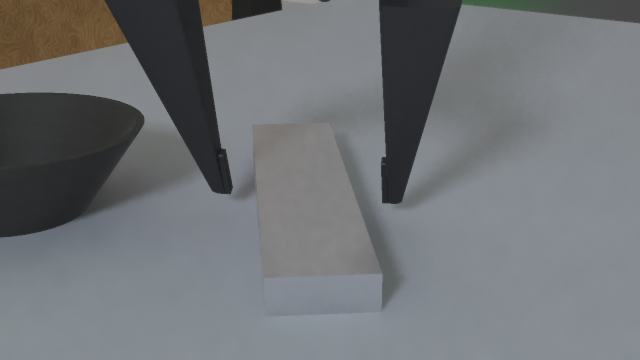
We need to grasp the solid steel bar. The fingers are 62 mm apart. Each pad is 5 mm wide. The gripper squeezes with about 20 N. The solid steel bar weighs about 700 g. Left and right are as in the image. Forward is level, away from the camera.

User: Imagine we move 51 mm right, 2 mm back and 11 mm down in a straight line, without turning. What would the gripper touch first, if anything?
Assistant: The solid steel bar
